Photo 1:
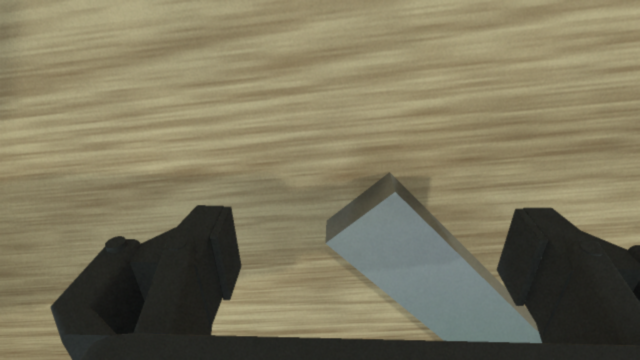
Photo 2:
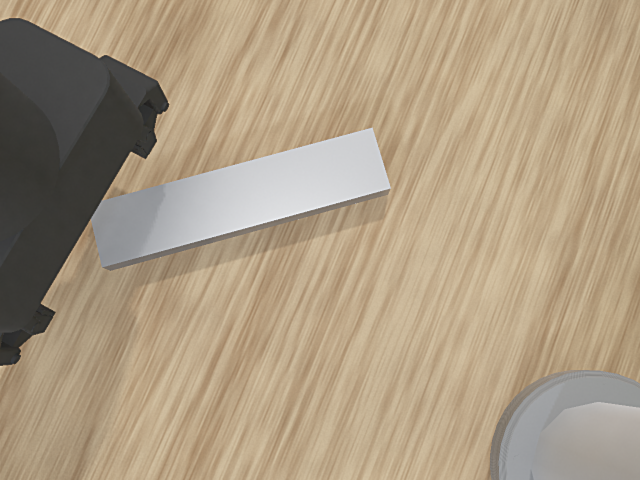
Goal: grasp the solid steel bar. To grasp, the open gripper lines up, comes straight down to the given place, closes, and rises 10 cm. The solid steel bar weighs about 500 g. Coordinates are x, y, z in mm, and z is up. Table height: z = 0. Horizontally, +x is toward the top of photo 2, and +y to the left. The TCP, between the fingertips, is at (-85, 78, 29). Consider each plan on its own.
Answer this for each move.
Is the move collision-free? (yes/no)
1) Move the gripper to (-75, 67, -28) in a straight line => no
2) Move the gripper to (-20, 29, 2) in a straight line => no
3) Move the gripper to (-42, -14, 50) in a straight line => yes
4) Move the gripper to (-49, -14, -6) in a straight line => no
